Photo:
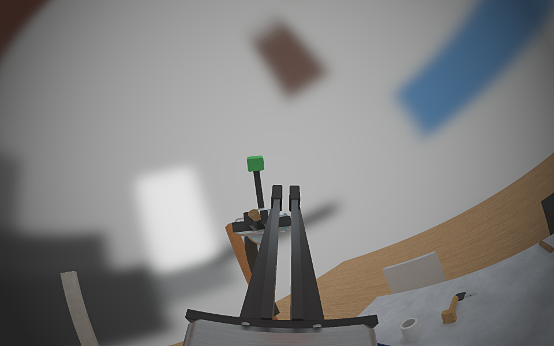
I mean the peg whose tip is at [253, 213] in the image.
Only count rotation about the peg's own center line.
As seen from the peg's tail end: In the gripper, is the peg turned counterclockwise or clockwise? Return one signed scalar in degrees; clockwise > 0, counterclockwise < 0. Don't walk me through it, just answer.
16

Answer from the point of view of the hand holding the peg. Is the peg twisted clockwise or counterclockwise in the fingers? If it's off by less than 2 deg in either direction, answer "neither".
Clockwise

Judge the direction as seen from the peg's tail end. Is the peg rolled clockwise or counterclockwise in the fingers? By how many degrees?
Clockwise, 16 deg

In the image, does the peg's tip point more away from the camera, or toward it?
Toward

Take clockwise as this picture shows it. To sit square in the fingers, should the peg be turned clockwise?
Yes
